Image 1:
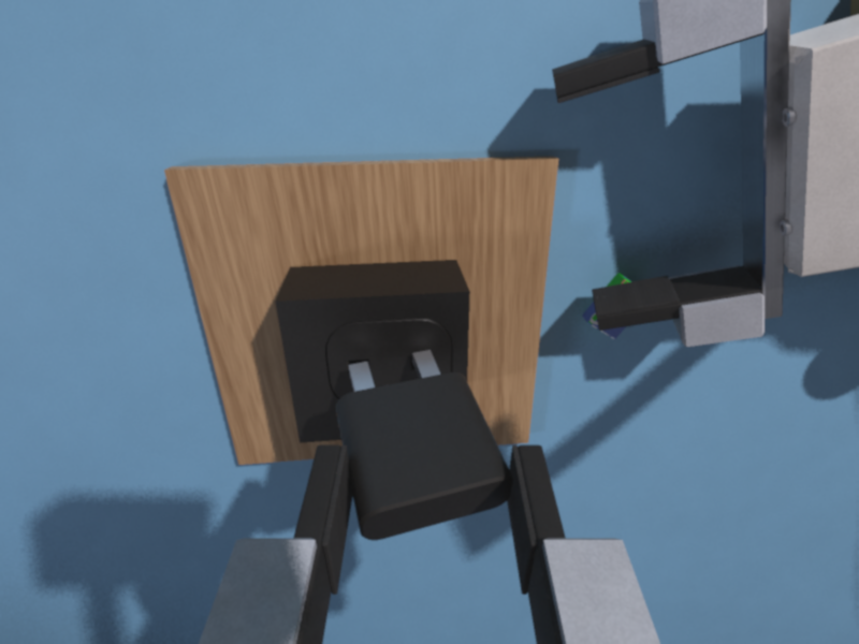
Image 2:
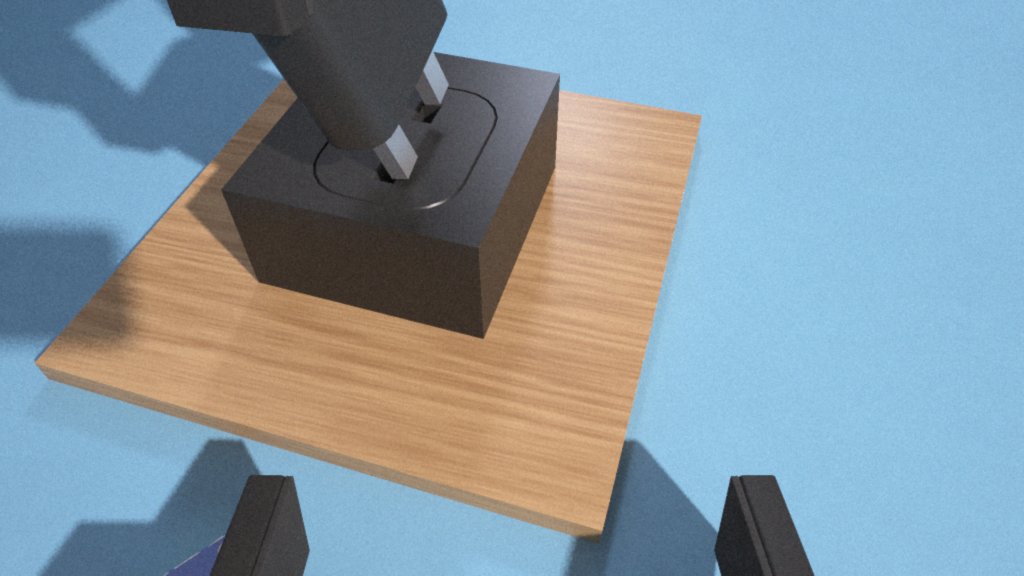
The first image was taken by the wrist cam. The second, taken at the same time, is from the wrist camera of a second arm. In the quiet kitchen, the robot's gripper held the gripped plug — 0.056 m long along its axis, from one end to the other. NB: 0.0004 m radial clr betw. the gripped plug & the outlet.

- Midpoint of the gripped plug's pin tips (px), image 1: (390, 360)
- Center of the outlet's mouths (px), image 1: (390, 364)
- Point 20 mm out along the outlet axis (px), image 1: (392, 398)
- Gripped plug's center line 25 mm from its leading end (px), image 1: (408, 416)
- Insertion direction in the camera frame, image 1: [-0.10, -0.46, 0.88]
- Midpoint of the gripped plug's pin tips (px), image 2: (422, 131)
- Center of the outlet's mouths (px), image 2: (408, 139)
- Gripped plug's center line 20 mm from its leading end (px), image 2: (384, 63)
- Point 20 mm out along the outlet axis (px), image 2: (397, 63)
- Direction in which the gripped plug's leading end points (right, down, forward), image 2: [0.29, 0.53, 0.80]
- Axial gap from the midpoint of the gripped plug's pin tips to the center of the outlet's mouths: 3.2 mm
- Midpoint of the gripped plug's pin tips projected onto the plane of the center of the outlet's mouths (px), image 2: (423, 142)
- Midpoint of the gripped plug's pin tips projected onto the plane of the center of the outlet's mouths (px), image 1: (389, 355)

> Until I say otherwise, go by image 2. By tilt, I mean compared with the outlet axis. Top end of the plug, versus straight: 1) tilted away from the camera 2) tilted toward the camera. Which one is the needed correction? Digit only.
1

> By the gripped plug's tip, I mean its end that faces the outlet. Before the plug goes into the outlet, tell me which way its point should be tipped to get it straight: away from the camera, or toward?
Toward

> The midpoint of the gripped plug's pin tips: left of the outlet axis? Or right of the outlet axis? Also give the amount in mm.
3.4 mm right

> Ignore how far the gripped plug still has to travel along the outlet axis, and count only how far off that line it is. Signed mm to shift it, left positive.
3.4 mm

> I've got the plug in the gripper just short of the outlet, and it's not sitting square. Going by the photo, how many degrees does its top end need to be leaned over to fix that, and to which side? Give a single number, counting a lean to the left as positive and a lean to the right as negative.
-17°

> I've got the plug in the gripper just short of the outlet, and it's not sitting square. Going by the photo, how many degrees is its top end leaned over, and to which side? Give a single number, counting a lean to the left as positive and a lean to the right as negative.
17°

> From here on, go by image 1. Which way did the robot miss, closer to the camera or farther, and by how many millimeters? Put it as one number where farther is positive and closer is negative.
-3.8 mm

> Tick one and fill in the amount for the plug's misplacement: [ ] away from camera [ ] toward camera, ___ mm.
Toward camera, 3.8 mm
